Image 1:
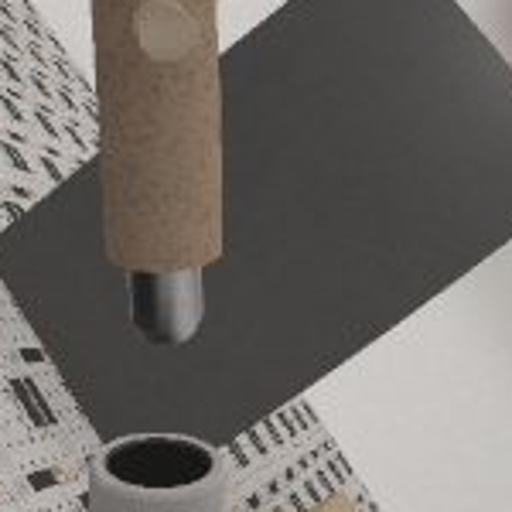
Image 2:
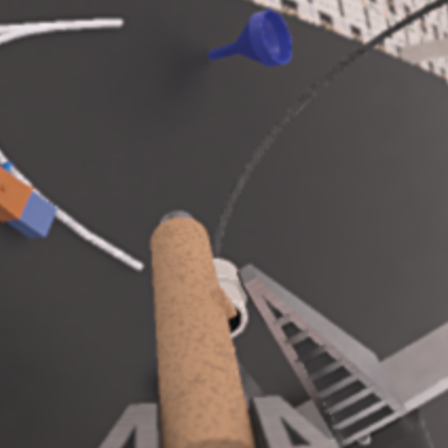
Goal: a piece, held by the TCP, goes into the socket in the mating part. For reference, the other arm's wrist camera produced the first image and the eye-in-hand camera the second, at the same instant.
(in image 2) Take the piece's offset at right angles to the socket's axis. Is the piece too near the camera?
Yes
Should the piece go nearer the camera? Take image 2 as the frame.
No
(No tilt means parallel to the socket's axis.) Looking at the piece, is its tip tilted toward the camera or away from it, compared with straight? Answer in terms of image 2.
toward
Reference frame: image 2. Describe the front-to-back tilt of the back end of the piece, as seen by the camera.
Leaning away from the camera
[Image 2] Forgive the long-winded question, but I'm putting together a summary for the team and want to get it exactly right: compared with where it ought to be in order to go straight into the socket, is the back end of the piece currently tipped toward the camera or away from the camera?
Away
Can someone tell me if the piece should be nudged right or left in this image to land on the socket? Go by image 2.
It should be nudged right.
